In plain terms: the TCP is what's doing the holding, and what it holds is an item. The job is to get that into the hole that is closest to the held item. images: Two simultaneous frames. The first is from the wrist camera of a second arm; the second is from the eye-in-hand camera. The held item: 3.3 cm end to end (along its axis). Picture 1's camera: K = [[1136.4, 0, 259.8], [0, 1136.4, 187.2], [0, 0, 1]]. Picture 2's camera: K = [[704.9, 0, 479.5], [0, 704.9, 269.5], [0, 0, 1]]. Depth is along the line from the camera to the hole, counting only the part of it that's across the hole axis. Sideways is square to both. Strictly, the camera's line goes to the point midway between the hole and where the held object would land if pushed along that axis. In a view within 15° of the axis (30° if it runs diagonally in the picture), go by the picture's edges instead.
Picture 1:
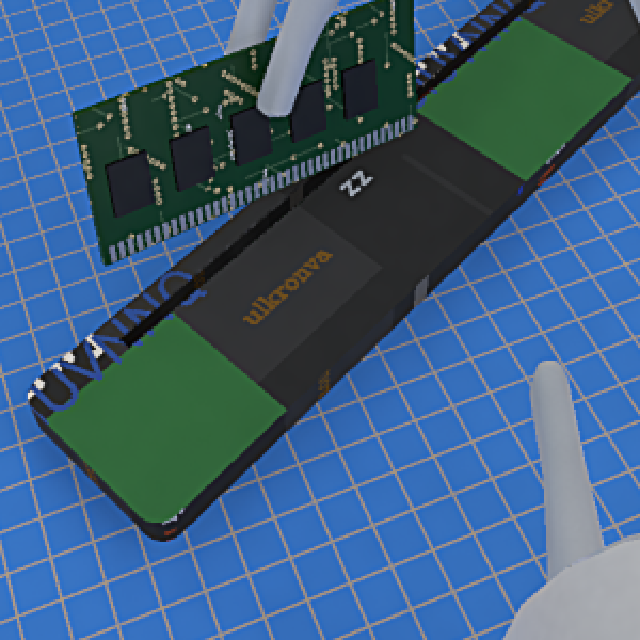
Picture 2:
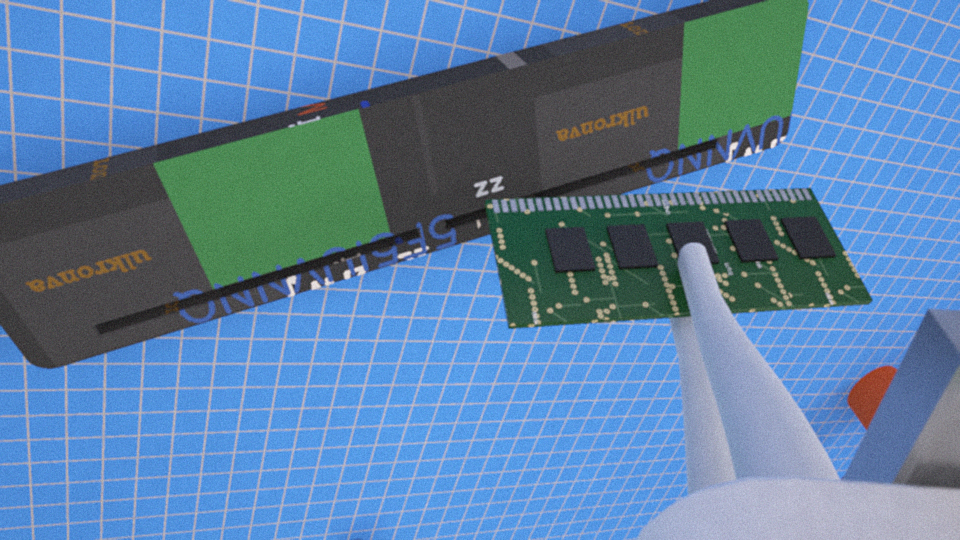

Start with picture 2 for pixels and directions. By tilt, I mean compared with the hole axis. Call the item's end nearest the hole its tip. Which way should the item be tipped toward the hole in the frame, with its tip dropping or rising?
dropping
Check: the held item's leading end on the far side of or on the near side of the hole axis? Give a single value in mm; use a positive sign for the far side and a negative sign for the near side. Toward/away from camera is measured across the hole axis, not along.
-7
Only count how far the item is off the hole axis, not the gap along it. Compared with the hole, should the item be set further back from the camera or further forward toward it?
Further back
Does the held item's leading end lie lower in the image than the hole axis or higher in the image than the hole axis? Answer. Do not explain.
Higher
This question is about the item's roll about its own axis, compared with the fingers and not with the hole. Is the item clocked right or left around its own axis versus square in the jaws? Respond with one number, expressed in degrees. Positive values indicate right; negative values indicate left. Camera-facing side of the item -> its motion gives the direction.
+1.6
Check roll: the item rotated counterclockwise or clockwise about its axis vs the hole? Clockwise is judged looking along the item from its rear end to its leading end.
Clockwise
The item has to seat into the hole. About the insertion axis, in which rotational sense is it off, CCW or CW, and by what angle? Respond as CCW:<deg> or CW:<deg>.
CW:9.2
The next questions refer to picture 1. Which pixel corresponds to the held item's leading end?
(271,191)
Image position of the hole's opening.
(253,233)
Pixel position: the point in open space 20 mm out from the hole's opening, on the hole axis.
(248,179)
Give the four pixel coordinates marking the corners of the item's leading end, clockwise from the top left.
(110,260), (406,128), (411,131), (114,263)
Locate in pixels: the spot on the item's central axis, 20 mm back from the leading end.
(262,106)
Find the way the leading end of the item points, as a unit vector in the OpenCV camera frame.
[0.10, 0.86, 0.51]
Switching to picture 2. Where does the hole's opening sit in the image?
(586,183)
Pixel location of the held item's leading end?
(653,195)
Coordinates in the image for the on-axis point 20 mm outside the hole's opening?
(621,219)
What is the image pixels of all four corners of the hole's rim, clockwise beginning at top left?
(446,220), (716,138), (716,148), (448,230)
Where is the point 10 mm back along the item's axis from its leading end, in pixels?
(665,228)
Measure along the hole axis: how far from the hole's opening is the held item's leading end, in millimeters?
29 mm
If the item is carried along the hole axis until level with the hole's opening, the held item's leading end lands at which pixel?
(598,143)
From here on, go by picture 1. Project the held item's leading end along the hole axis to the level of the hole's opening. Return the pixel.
(276,268)
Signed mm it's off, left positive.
-5 mm
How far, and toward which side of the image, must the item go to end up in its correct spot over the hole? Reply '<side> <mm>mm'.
left 5mm
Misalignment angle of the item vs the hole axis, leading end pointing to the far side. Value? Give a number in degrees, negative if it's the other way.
-20.8
